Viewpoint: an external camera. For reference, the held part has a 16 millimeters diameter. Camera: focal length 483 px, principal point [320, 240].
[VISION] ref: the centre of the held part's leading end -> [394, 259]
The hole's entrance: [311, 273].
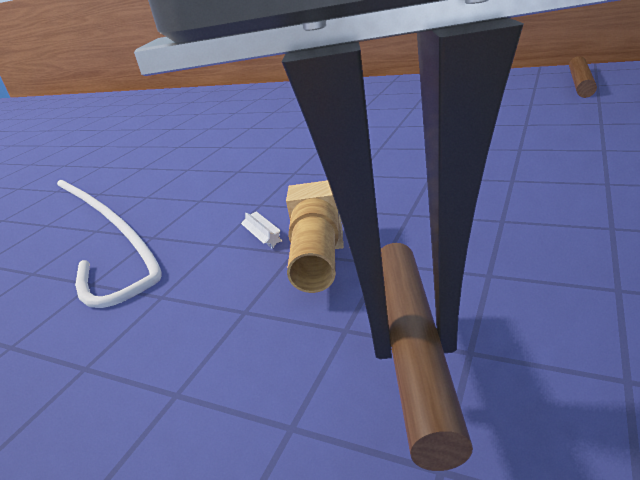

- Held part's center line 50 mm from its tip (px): [414, 339]
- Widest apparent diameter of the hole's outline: 43 px
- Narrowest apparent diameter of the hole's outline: 35 px
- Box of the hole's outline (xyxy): [289, 255, 332, 290]
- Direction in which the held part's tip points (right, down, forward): [0.00, -0.50, 0.86]
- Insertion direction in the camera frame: [0.02, -0.51, 0.86]
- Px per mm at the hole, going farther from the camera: 1.8
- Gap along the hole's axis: 12.6 mm
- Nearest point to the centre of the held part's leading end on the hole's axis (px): [310, 289]
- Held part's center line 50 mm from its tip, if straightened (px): [411, 340]
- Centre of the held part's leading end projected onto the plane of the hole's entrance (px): [391, 243]

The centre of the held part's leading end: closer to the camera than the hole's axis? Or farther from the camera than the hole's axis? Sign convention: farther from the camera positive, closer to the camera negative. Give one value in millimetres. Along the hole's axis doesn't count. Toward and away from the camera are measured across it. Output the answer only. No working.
-13.6

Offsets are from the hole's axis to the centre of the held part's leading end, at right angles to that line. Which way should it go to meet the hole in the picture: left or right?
Left

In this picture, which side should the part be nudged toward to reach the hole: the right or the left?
It should be nudged toward the left.

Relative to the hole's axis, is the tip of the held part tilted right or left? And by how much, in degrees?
Left, 1°
